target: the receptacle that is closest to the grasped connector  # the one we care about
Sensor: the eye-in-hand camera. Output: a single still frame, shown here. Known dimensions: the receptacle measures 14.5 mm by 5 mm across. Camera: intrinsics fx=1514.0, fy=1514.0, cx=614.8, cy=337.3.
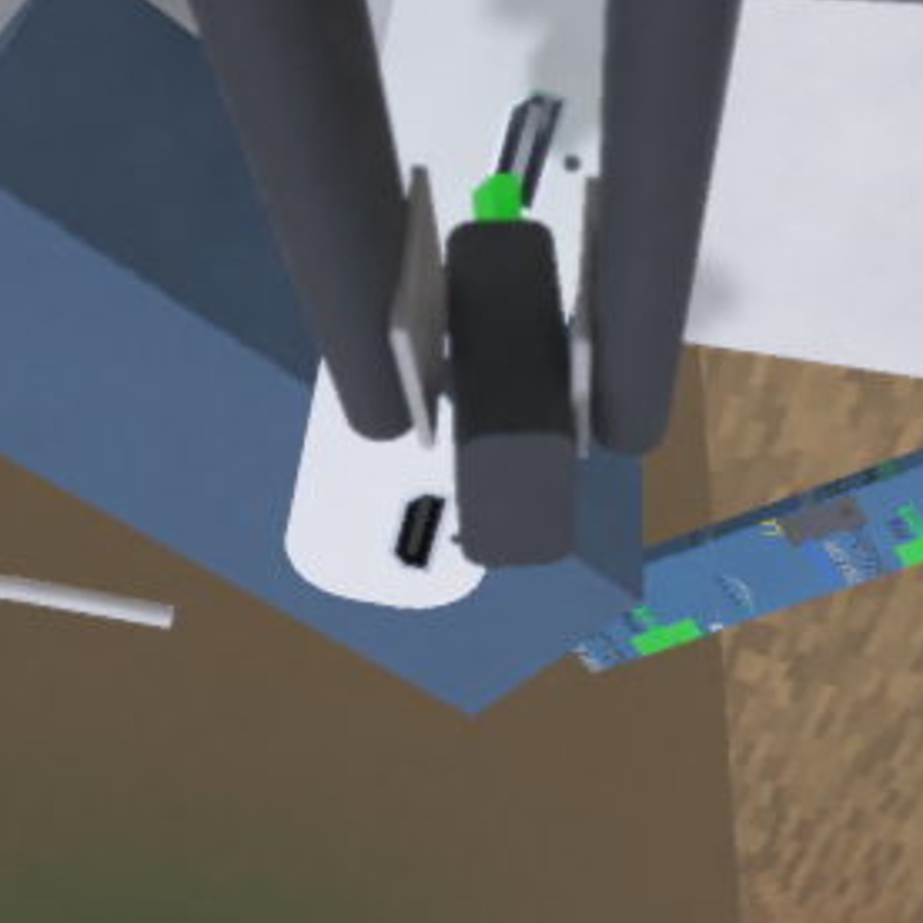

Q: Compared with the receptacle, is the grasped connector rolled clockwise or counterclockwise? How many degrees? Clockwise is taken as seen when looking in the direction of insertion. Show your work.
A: Across its leading end, its midline runs from (472, 230) to (517, 229)
Matched to the receptacle, that would run from (473, 226) to (516, 233)
So it's rolled about 13° counterclockwise
Answer: counterclockwise, 13°
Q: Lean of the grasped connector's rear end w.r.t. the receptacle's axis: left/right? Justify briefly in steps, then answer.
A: Leading end at (494, 230)
30 mm back along its center line: (513, 439)
If it were straight, that would be at (474, 433)
The difference has a component of 38.9 px right
At about 11.62 px/mm, that's 38.9 / 11.62 = 3.3 mm
Its rear end leans asin(3.3 / 30) = 6° that way, so its leading end points left
Answer: right
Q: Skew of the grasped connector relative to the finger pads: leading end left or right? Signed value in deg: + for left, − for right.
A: 8
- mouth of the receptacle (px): (524, 152)
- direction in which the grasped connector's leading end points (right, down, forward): [-0.11, -0.66, 0.75]
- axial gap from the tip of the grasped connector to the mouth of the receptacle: 13.6 mm
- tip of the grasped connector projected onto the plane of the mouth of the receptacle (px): (502, 156)
